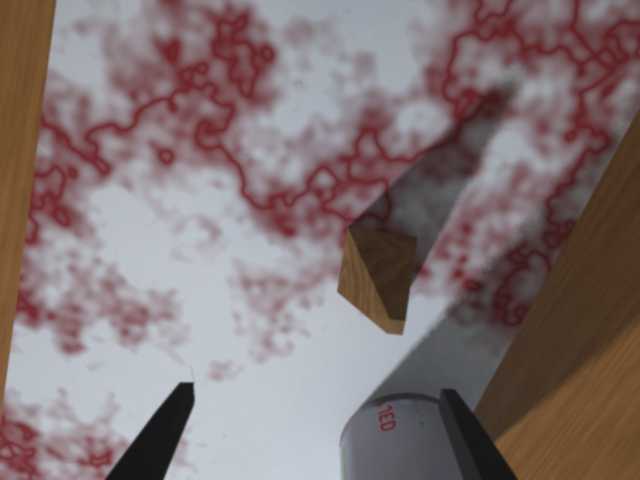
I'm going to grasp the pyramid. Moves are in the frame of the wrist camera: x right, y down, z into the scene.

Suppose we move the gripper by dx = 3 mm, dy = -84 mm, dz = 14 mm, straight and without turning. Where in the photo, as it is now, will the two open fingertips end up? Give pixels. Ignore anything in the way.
(218, 92) and (436, 97)

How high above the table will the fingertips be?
41 mm

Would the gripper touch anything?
No
